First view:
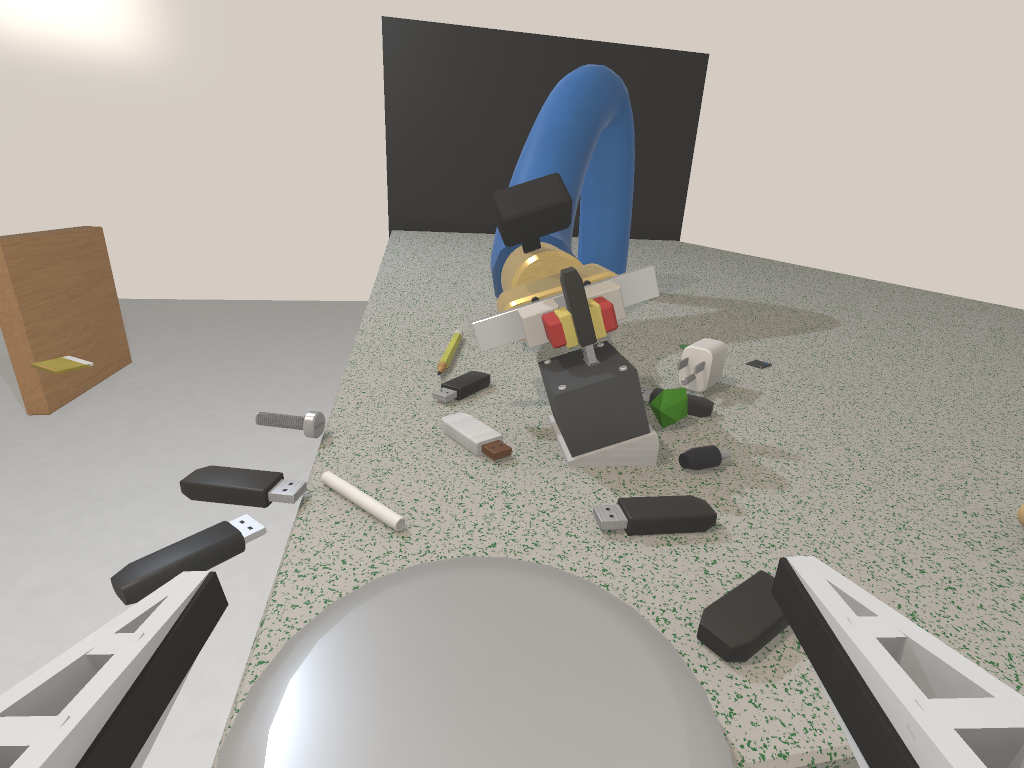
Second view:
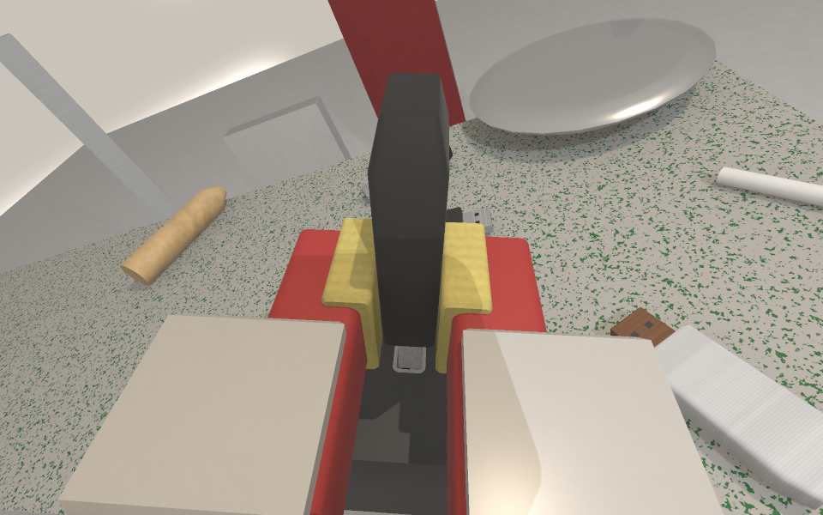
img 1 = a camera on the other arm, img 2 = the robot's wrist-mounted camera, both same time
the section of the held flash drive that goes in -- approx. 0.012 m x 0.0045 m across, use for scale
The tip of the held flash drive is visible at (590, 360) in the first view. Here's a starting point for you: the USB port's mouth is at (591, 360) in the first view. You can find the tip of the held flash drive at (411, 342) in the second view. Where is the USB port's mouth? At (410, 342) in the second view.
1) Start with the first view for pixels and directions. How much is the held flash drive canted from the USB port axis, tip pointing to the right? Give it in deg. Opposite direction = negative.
0

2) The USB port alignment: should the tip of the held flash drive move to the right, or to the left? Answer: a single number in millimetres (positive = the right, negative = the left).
0.2
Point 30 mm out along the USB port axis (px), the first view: (578, 311)
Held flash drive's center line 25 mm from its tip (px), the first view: (580, 319)
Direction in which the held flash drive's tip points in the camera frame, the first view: [0.28, 0.89, 0.37]
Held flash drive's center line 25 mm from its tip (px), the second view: (411, 261)
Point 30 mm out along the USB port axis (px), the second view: (410, 239)
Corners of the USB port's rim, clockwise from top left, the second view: (401, 317), (424, 318), (421, 370), (396, 368)
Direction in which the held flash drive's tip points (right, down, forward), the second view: [0.00, 0.70, 0.72]
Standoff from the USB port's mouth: 0.2 mm
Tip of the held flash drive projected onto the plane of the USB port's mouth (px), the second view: (411, 343)
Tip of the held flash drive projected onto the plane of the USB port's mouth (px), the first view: (590, 360)
